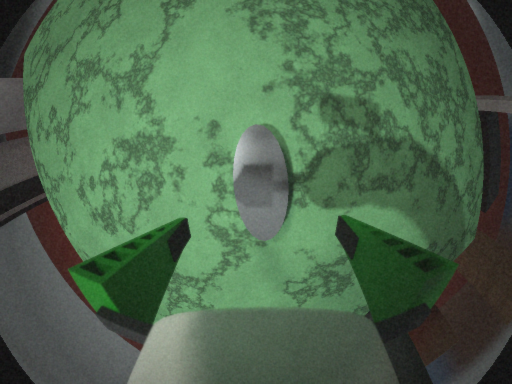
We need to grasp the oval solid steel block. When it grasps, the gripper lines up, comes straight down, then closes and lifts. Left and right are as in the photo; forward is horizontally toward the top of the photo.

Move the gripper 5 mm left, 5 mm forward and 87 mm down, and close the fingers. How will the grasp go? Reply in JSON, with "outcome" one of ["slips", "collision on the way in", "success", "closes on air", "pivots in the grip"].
{"outcome": "success"}

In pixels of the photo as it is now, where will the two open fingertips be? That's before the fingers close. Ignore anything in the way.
[212, 185] and [303, 183]

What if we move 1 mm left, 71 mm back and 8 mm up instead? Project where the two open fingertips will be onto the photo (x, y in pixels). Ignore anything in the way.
[201, 301] and [319, 301]

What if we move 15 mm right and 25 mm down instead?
[218, 213] and [342, 210]
